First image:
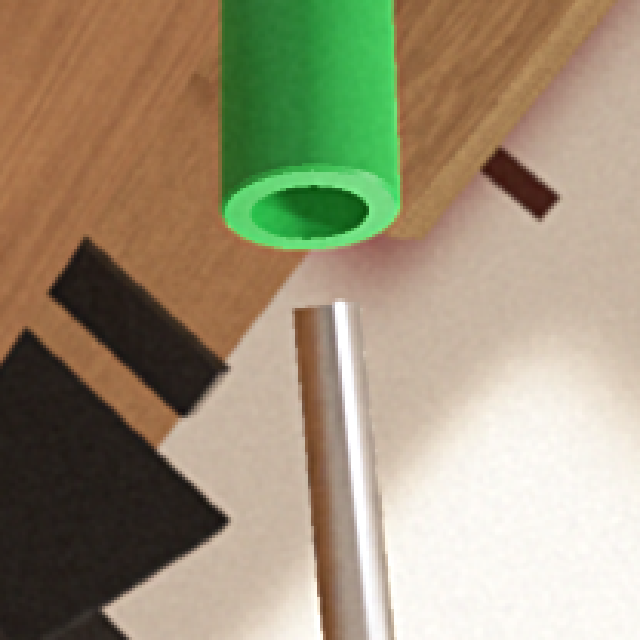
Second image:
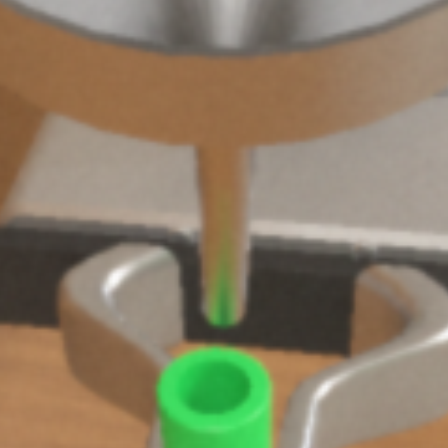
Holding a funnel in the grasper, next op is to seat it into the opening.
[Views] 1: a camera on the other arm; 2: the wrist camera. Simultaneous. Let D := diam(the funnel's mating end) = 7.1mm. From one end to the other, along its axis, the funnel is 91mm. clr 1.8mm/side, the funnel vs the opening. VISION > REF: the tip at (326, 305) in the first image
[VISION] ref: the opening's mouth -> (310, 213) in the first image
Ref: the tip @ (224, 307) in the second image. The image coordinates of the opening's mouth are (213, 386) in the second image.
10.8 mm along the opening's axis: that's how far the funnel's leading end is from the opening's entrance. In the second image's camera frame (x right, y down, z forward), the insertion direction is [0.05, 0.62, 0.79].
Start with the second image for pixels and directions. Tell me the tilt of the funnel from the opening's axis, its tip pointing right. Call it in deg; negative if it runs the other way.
-1

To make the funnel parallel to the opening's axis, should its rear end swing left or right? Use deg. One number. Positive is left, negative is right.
1

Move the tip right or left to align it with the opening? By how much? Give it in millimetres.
Left, 2 mm

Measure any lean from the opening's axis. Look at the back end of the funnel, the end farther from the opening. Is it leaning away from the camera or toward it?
Toward it

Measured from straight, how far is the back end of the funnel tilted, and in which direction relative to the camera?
20°, toward the camera

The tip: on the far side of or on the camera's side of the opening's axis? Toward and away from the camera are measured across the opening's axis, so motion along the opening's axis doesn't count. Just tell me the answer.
Far side

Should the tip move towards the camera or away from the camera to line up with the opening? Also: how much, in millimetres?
Towards, 5 mm
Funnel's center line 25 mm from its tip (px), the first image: (354, 594)
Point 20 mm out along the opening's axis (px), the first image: (314, 426)
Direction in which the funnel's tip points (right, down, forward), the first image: [-0.11, -0.99, -0.13]
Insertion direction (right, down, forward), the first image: [-0.01, -0.98, 0.21]
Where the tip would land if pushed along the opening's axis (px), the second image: (226, 362)
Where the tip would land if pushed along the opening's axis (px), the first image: (323, 186)

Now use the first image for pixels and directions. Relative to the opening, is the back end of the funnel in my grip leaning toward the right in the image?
Yes

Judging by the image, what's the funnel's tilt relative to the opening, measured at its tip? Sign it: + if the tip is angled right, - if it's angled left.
-4°

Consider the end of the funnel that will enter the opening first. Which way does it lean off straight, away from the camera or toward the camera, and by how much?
Toward the camera, 20°

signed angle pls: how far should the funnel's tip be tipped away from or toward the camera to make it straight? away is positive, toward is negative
+20°
